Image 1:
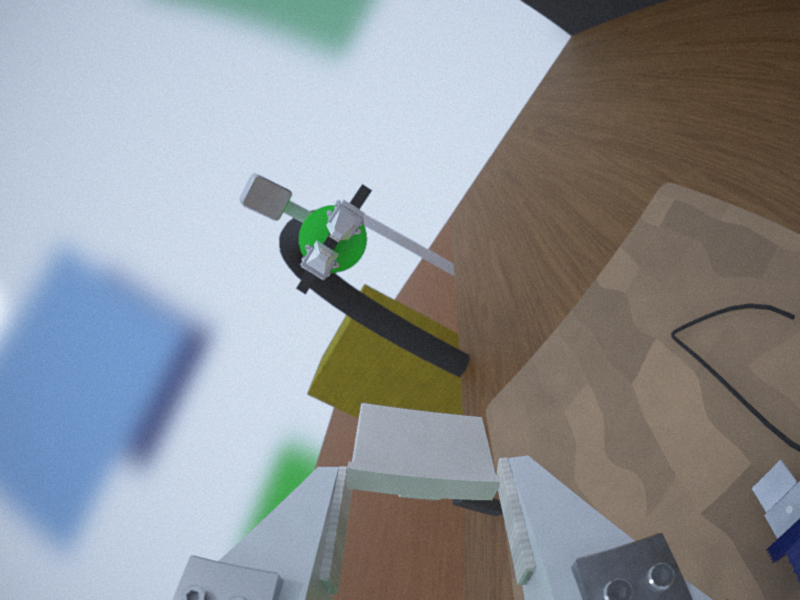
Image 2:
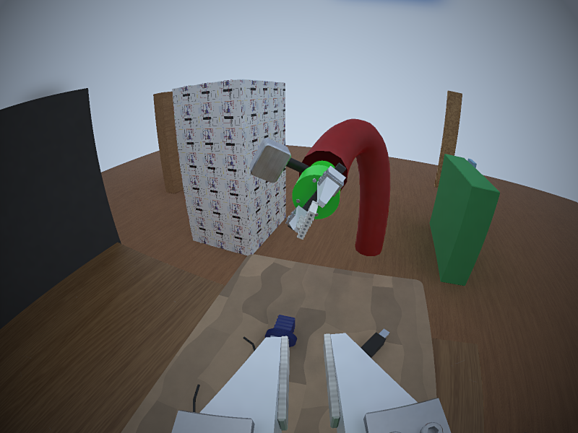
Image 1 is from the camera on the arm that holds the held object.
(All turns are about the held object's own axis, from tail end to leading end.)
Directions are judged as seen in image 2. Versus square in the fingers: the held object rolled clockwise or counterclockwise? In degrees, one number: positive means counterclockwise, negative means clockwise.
13
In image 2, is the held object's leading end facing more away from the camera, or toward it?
Toward
